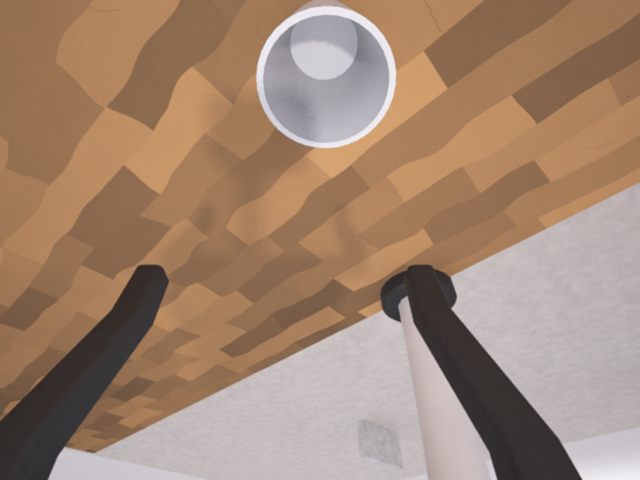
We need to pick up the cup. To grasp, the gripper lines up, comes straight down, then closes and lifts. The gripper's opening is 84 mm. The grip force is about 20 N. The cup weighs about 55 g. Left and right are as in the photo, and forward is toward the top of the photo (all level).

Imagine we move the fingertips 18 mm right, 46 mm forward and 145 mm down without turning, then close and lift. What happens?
It slips out as the fingers close.

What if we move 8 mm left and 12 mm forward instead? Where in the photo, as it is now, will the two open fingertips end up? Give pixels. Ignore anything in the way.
[130, 251] and [386, 252]

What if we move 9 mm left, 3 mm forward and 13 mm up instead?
[124, 299] and [387, 298]

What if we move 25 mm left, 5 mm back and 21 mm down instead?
[123, 242] and [332, 242]

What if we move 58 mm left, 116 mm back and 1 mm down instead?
[125, 405] and [271, 405]

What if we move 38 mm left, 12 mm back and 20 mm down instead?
[97, 255] and [301, 255]

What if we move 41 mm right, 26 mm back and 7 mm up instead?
[286, 331] and [502, 331]

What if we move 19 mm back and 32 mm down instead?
[199, 246] and [386, 246]
